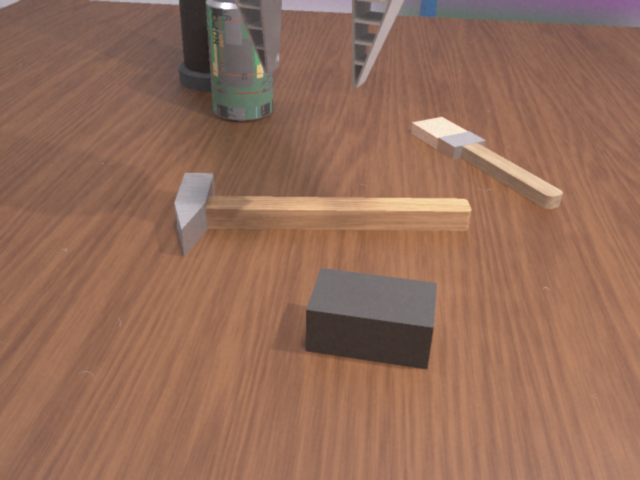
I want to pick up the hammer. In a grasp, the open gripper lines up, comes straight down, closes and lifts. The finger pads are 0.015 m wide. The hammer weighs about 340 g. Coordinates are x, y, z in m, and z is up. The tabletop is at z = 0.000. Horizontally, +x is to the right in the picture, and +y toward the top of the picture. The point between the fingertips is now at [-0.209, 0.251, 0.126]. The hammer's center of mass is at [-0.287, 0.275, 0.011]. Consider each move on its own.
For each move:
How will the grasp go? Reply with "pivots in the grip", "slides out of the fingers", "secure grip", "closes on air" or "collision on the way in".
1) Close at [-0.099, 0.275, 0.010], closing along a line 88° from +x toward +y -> pivots in the grip
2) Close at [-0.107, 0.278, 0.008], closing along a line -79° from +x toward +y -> pivots in the grip
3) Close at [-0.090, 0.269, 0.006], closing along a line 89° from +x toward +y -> pivots in the grip
